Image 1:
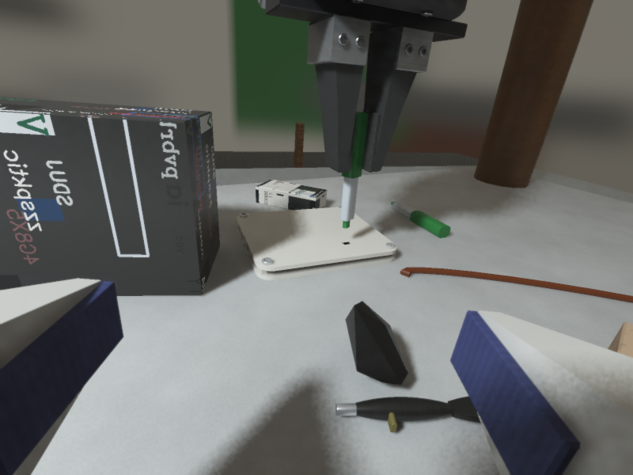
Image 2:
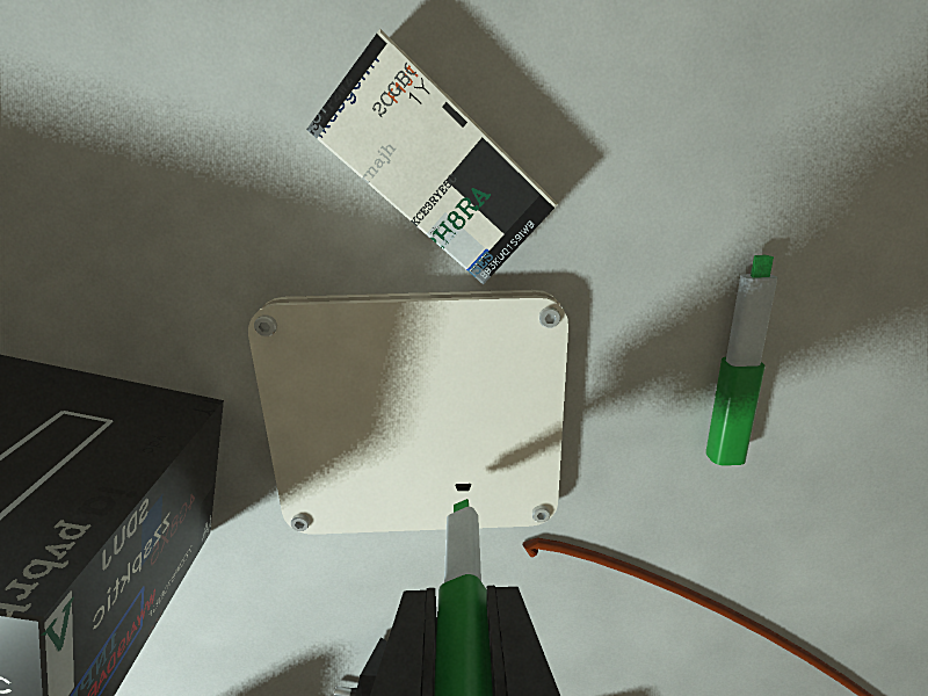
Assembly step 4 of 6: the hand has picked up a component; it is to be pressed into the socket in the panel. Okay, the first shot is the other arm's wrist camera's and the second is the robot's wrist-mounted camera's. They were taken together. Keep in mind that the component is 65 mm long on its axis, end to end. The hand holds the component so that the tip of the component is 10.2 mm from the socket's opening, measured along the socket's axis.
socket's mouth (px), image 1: [346, 243]
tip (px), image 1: [346, 227]
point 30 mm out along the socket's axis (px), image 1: [352, 196]
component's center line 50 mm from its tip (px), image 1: [354, 142]
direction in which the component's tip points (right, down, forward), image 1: [-0.05, 0.90, 0.43]
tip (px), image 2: [462, 504]
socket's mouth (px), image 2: [463, 487]
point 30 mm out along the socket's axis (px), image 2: [466, 559]
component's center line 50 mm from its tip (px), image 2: [463, 662]
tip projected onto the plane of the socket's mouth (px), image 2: [461, 483]
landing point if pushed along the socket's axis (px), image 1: [344, 242]
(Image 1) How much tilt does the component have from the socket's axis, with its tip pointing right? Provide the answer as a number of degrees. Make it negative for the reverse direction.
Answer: 1
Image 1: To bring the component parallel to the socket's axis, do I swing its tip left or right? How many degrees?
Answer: left, 1°
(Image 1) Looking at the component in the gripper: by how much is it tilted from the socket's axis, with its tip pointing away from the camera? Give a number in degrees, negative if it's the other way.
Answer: 1
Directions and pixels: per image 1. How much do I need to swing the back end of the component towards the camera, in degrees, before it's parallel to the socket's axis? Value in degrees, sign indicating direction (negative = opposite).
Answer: -1
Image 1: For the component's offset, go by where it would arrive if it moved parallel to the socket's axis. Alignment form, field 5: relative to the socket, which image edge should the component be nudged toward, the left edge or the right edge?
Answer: Right edge
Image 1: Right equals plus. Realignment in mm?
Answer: 1.3 mm
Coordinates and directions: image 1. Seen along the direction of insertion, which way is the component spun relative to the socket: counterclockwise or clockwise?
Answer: It's spun counterclockwise.
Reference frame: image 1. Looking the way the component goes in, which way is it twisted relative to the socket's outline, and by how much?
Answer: Counterclockwise, 27°
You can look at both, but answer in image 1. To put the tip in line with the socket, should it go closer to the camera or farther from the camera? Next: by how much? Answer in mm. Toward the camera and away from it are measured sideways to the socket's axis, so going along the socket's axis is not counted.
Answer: closer, 1.2 mm
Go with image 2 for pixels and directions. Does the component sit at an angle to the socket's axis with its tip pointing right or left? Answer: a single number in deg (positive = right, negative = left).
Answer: 1
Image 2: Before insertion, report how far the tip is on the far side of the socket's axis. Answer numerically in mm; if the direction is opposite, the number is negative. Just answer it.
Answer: -1.6
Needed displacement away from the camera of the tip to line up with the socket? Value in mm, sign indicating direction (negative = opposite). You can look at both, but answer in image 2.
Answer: 1.6
